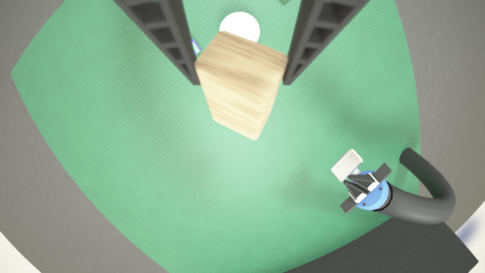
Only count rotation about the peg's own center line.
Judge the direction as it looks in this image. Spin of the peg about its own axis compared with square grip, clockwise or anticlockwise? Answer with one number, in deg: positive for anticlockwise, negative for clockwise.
-27
